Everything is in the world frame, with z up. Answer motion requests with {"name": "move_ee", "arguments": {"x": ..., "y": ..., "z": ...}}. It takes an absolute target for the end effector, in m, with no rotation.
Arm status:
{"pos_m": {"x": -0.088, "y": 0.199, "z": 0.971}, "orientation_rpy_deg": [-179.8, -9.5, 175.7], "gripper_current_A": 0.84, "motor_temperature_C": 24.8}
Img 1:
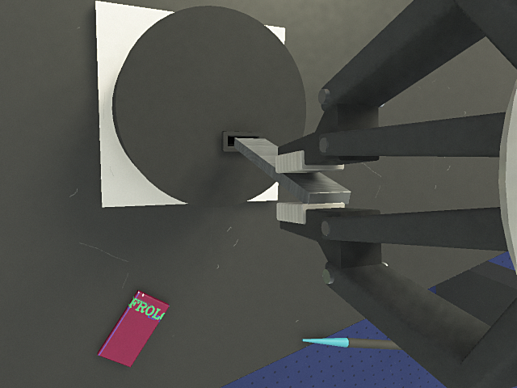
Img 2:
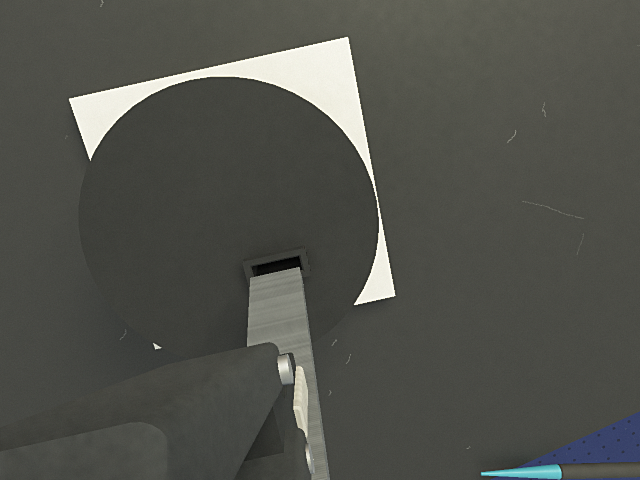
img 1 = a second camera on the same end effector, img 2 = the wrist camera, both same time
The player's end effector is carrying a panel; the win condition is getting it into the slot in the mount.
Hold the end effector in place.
{"name": "move_ee", "arguments": {"x": -0.088, "y": 0.199, "z": 0.971}}
